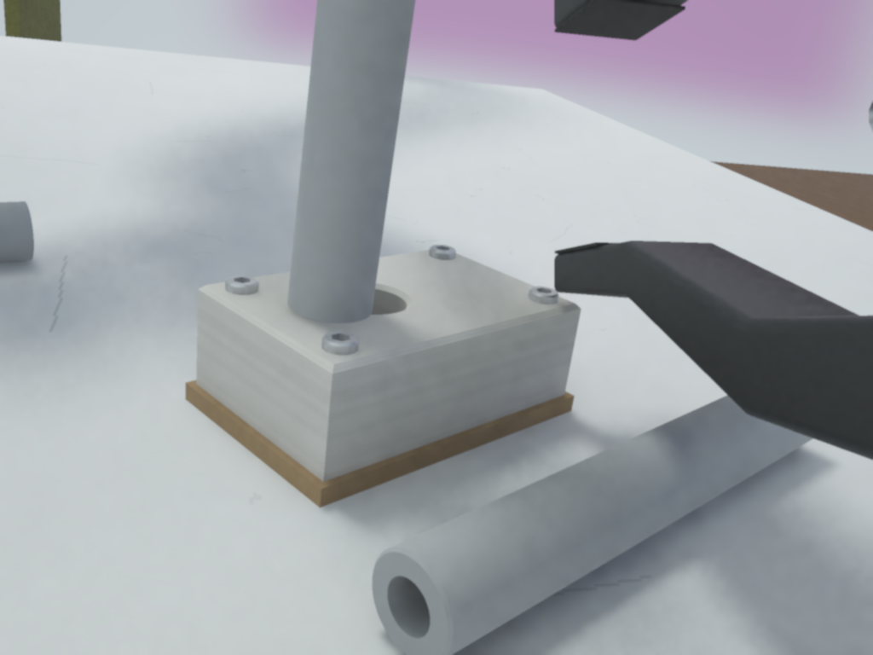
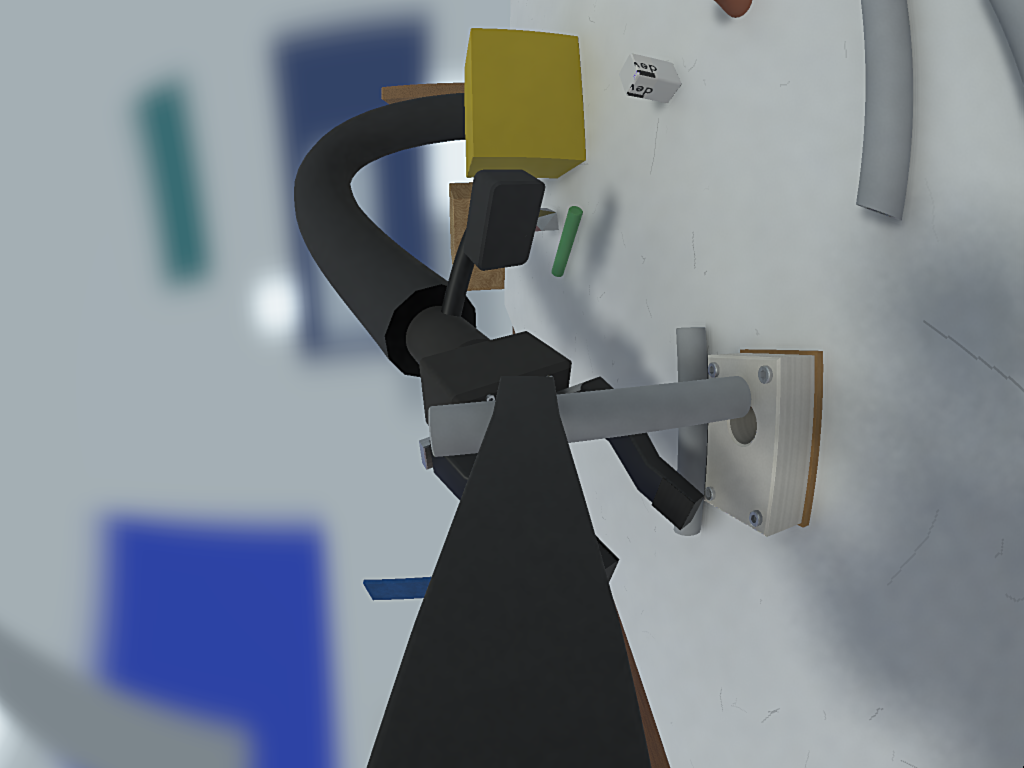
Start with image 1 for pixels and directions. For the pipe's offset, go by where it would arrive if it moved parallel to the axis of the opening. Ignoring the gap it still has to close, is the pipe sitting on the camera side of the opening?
Yes
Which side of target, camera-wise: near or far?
Near.
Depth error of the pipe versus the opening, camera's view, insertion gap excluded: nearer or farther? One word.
nearer
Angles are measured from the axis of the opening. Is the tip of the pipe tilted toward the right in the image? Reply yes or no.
no
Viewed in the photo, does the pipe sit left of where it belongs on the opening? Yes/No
Yes
